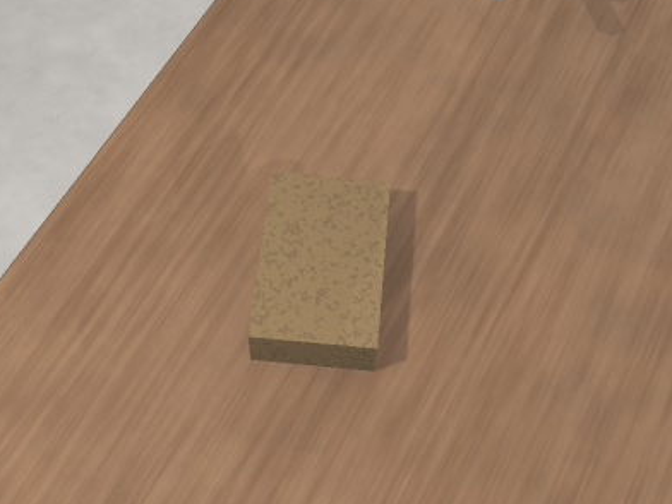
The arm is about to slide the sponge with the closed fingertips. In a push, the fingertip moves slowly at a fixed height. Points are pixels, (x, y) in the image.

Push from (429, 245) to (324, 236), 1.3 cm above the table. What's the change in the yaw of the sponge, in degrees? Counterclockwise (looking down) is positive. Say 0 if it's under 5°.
26
